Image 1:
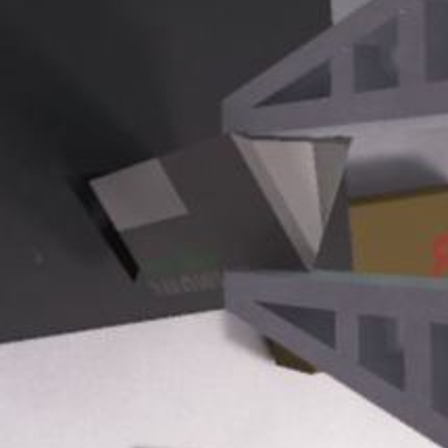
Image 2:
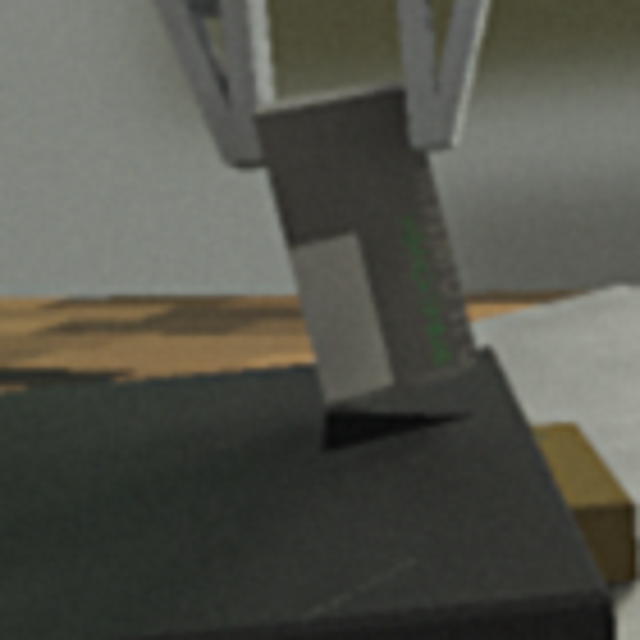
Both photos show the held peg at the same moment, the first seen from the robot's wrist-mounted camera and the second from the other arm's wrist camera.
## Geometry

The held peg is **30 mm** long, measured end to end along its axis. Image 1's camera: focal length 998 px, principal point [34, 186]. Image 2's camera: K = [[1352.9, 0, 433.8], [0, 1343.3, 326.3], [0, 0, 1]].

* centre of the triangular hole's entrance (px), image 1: [127, 208]
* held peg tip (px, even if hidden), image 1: [144, 220]
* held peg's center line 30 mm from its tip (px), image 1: [305, 178]
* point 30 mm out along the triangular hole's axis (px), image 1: [253, 211]
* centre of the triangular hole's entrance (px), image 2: [373, 425]
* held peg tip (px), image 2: [387, 391]
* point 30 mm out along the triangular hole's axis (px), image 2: [344, 126]
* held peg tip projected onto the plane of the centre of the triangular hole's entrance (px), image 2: [390, 422]
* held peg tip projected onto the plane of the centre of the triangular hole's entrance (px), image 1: [133, 220]
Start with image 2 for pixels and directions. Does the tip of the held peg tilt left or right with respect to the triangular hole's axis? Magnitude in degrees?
right, 9°
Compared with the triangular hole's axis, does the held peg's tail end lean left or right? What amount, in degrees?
left, 9°
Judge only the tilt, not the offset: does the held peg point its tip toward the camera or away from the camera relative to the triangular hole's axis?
toward
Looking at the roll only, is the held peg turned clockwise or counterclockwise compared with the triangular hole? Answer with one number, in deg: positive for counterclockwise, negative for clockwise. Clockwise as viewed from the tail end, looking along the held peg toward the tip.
-5
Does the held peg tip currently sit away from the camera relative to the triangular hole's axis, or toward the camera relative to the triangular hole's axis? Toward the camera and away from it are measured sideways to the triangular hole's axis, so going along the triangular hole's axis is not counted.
away
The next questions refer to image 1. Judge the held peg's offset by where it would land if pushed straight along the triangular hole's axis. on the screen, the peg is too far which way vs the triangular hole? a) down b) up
a
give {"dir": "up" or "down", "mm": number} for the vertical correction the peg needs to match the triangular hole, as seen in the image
{"dir": "up", "mm": 1.6}
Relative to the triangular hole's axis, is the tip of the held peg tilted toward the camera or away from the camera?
toward
